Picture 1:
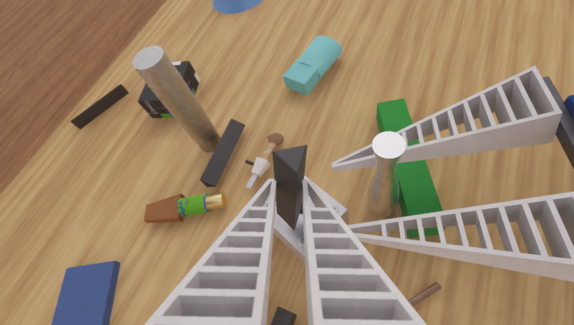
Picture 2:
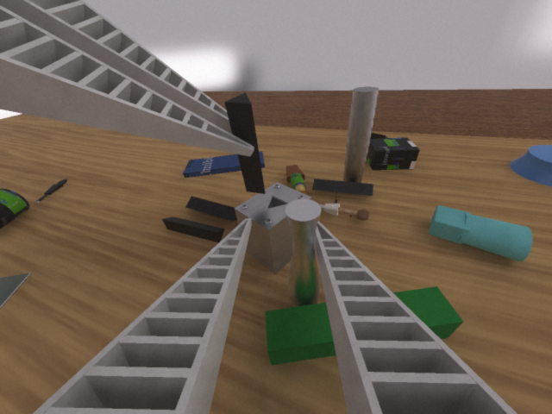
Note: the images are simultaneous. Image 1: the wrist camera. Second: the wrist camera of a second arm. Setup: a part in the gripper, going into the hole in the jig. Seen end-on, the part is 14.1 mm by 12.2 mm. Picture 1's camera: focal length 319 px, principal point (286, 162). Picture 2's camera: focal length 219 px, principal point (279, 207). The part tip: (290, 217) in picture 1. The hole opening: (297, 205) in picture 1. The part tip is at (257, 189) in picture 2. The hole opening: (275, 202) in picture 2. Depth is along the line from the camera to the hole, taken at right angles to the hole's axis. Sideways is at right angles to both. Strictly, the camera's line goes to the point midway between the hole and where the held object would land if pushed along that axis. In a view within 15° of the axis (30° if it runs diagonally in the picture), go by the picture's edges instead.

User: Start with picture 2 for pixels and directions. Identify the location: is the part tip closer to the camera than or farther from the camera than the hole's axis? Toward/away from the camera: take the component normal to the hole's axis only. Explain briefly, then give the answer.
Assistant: Picture 2: leading end at (257, 189), hole at (275, 202)
Picture 1: leading end at (290, 217), hole at (297, 205)
Let g be the gap along the axis, d the offset away from picture 2's camera, and s the offset to the right in picture 2
s ≈ -11.6 mm
In picture 2 it looks 10.8 mm out along the axis: 0.81 g + 0.59 d + 0.03 s = 10.8
In picture 1 it looks -6.2 mm across the axis (right is positive): -0.96 d + 0.29 s = -6.2
Solving: g = 11.6 mm, d = 3.0 mm
Answer: Farther
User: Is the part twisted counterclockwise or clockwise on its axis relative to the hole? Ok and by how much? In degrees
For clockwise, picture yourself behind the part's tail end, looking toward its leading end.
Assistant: 31 degrees clockwise
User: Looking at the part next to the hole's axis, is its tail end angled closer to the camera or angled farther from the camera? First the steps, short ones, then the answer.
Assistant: Leading end at (257, 189)
50 mm back along its center line: (245, 124)
If it were straight, that would be at (245, 117)
The difference has a component of 5.2 px closer to the camera
At about 0.51 px/mm, that's 5.2 / 0.51 = 10.2 mm
Its tail end leans asin(10.2 / 50) = 12° that way, so its leading end points farther from the camera
Answer: Closer
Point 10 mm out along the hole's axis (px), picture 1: (294, 198)
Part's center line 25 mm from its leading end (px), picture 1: (291, 198)
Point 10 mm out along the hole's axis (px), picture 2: (274, 191)
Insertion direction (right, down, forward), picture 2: [0.08, 0.79, 0.61]
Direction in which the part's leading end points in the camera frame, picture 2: [0.06, 0.65, 0.76]
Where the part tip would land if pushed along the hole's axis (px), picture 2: (259, 202)
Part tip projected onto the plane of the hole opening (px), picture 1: (294, 224)
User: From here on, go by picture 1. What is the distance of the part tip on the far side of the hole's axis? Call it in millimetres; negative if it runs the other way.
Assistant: -10.0
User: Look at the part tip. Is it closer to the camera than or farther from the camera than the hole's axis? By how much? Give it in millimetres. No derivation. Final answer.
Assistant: 10.0 mm closer
